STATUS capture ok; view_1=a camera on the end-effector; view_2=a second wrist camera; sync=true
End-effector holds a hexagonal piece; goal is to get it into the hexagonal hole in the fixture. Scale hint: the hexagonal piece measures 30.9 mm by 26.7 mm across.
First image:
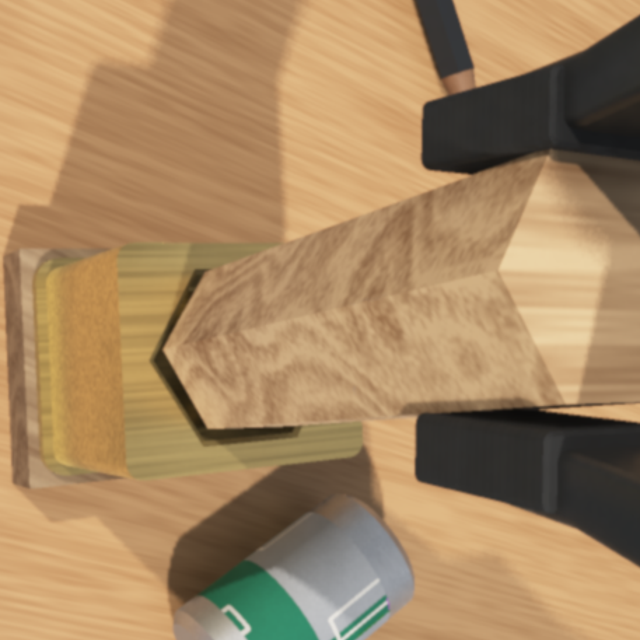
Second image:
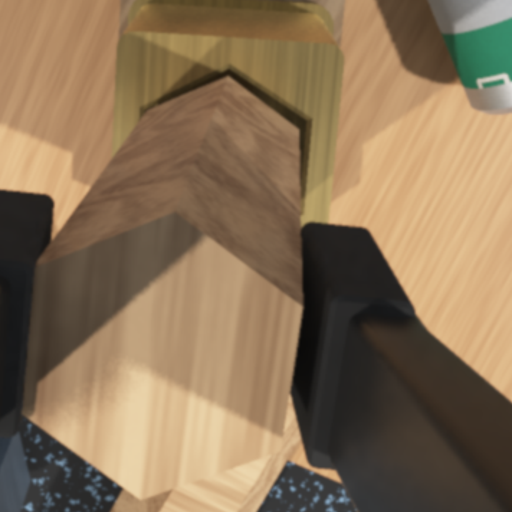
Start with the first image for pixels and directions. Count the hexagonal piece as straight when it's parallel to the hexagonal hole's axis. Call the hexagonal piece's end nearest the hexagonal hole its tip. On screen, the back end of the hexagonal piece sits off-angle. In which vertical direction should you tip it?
Down
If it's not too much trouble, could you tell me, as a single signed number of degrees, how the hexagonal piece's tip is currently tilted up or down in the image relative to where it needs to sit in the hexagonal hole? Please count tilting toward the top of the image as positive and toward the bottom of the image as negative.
-3°
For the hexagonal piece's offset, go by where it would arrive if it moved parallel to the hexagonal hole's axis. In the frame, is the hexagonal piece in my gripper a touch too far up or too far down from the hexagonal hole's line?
up
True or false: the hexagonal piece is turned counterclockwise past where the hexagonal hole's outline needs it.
False
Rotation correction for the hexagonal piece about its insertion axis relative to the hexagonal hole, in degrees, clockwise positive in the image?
-3
